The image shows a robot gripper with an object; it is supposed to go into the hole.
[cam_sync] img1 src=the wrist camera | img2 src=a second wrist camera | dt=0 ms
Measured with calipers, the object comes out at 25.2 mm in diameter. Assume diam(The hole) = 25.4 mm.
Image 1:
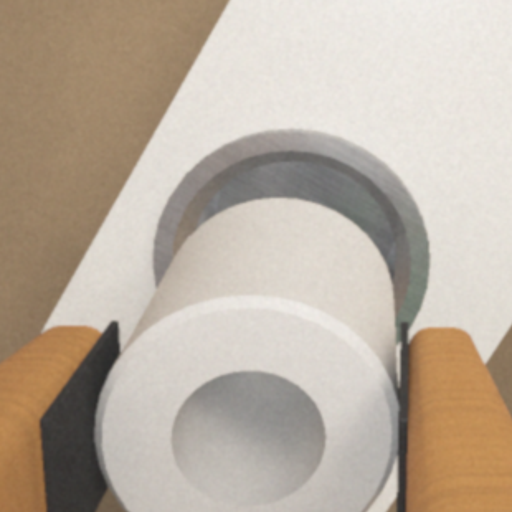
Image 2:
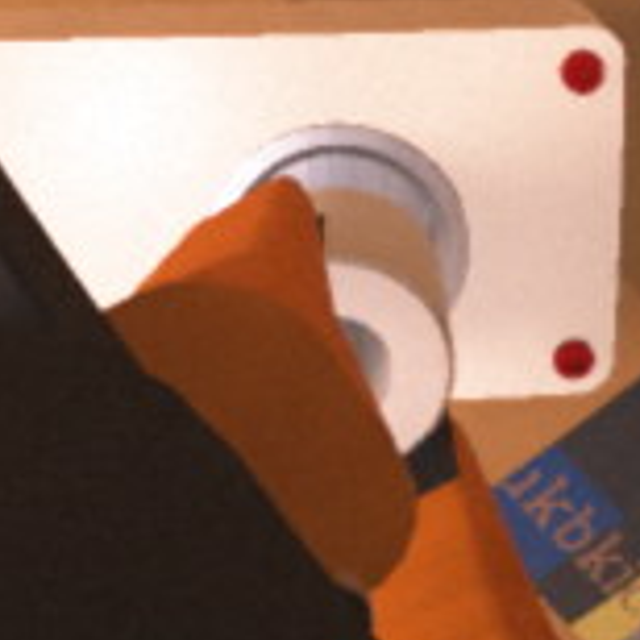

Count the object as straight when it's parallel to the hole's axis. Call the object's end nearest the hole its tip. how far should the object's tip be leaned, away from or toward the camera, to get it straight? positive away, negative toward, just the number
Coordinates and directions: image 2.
-2°
